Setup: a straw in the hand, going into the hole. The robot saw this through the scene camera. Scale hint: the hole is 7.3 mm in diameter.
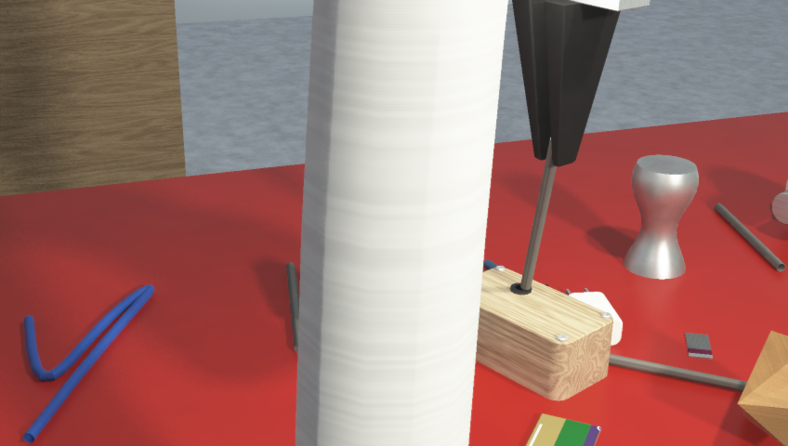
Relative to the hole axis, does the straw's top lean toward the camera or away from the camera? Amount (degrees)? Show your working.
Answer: If it were straight, the straw would be seen about 64° from end-on
It's seen about 43° from end-on
Its top leans 64 - 43 = 21° toward the camera, so its lower end points away from the camera
Final answer: Toward, 21°
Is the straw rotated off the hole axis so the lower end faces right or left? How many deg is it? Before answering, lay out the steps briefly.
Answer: Lower end at (525, 286)
50 mm back along its center line: (537, 228)
If it were straight, that would be at (531, 210)
The difference has a component of 7.7 px right
At about 1.73 px/mm, that's 7.7 / 1.73 = 4.5 mm
Its top leans asin(4.5 / 50) = 5° that way, so its lower end points left
Final answer: Left, 5°
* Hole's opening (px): (521, 287)
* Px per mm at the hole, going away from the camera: 0.7
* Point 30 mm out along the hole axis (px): (524, 242)
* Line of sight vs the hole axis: 64°
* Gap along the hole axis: 1.4 mm
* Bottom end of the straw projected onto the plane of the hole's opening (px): (525, 288)
